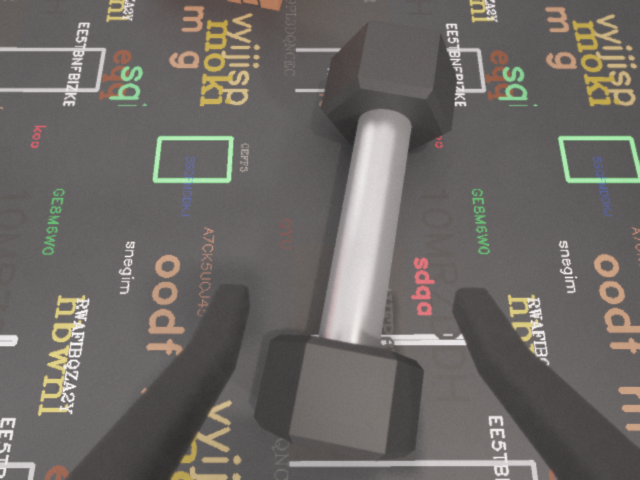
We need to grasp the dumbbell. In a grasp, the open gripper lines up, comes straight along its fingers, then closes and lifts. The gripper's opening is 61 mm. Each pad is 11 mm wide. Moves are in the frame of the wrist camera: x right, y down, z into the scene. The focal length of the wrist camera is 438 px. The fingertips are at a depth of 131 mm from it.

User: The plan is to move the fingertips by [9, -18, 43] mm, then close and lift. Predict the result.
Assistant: It slips out of the fingers as they lift.

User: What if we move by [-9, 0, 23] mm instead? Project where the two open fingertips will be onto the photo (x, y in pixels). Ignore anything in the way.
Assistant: [233, 290] and [406, 292]

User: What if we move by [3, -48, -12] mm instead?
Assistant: [251, 127] and [476, 130]

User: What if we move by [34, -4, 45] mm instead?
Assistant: [352, 274] and [504, 277]

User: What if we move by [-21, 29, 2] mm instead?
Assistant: [182, 392] and [382, 395]
